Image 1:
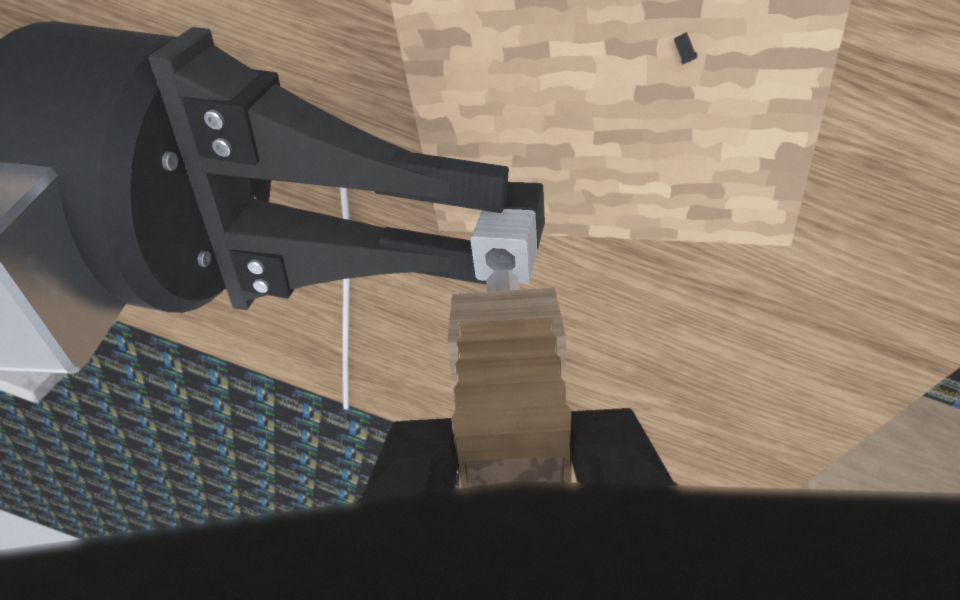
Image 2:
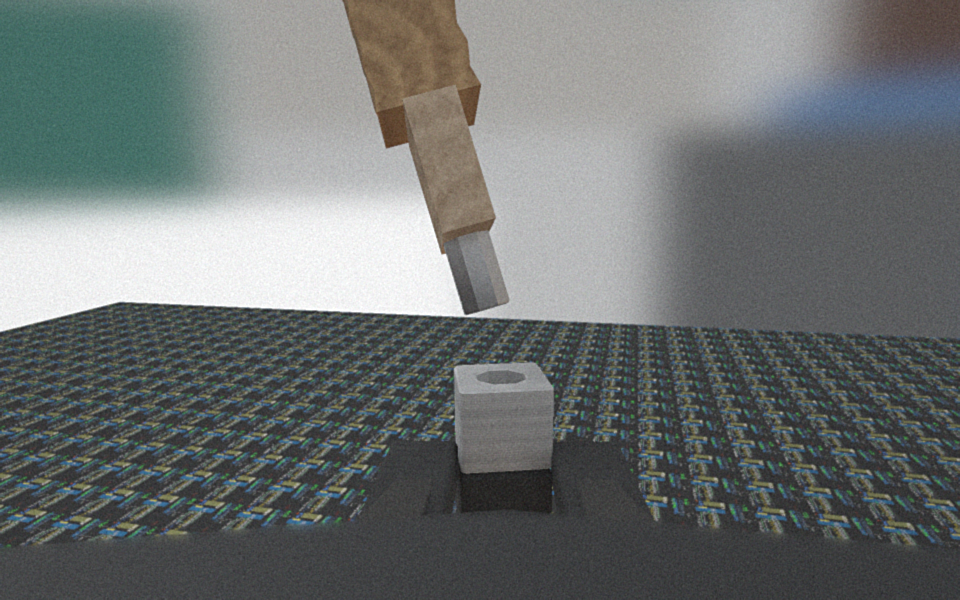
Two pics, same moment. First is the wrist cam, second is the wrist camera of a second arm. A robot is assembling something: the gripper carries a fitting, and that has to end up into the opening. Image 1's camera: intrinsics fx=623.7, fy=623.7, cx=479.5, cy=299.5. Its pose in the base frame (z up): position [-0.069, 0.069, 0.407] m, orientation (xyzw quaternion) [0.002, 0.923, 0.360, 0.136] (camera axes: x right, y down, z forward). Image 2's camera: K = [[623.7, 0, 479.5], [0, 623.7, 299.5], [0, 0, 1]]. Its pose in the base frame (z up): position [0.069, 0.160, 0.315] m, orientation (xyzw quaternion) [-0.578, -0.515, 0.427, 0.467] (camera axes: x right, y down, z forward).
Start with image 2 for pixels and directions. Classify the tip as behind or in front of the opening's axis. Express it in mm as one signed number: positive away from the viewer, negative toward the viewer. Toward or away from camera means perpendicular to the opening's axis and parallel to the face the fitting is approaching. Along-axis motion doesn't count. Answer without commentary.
3.0
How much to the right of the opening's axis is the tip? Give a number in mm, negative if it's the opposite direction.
-2.3
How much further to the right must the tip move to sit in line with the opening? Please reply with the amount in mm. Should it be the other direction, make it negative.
2.3
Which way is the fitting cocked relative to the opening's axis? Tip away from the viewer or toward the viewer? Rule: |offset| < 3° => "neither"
toward
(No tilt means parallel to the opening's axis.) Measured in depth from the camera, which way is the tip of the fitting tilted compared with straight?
Toward the camera
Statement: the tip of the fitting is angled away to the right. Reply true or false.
true
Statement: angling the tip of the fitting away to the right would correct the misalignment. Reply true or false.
false
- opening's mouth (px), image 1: (499, 261)
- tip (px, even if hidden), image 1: (502, 283)
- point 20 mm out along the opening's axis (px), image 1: (483, 312)
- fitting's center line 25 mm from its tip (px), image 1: (505, 333)
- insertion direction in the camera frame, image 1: [0.23, -0.67, 0.71]
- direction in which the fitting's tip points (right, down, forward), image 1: [0.00, -0.46, 0.89]
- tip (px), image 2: (487, 309)
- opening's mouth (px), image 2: (501, 375)
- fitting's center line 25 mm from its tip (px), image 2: (445, 170)
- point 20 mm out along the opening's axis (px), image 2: (500, 258)
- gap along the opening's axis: 10.9 mm
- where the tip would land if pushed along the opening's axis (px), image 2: (487, 370)
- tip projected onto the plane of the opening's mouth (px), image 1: (511, 256)
